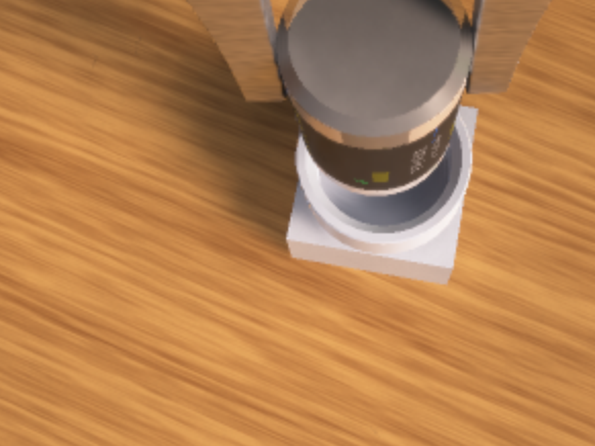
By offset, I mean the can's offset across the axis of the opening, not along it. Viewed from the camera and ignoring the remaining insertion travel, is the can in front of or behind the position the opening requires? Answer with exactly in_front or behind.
behind
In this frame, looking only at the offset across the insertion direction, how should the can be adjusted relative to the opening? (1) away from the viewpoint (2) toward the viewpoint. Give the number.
2
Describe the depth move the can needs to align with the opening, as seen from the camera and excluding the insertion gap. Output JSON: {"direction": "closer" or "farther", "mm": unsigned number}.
{"direction": "closer", "mm": 1.3}
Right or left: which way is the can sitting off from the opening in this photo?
left
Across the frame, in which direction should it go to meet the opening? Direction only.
right
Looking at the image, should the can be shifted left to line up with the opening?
No
